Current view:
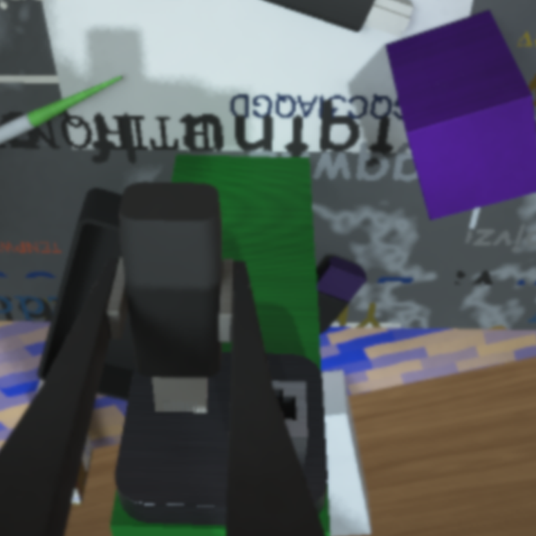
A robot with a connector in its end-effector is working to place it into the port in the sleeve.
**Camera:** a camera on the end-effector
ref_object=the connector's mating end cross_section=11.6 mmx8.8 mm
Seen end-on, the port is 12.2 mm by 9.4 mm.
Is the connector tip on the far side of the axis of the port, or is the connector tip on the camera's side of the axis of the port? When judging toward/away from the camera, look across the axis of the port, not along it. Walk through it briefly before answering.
Tip at x=182, y=401, port at x=272, y=407
Gap along the axis ≈ 11.2 mm
Pushed straight in, it lands at x=184, y=428
Its miss has a component of 18.9 px towards the camera
Scale that way ≈ 3.37 px/mm
Offset = 18.9 / 3.37 = 5.6 mm
So: camera's side
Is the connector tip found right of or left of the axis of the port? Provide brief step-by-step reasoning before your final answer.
Tip at x=182, y=401, port at x=272, y=407
Gap along the axis ≈ 11.2 mm
Pushed straight in, it lands at x=184, y=428
Its miss has a component of 87.8 px left
Scale that way ≈ 4.05 px/mm
Offset = 87.8 / 4.05 = 21.7 mm
So: left
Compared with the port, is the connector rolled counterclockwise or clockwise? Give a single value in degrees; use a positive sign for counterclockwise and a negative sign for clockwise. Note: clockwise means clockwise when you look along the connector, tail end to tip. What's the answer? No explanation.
+1
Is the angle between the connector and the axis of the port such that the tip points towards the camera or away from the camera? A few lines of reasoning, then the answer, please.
If it were straight, the connector would be seen about 37° from end-on
It's seen about 39° from end-on
Its tail end leans 39 - 37 = 2° away from the camera, so its tip points towards the camera
So: towards
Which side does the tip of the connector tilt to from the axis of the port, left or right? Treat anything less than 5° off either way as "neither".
neither
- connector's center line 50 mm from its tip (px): x=171, y=230
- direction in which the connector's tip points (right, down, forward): [-0.02, 0.75, 0.66]
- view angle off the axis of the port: 36°
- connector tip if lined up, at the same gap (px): x=273, y=379
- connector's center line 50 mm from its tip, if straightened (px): x=166, y=238
